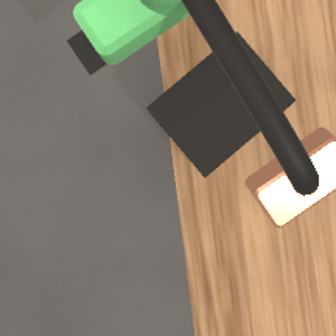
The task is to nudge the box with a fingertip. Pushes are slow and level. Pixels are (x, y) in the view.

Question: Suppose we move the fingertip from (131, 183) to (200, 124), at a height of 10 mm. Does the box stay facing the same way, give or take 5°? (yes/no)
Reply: yes
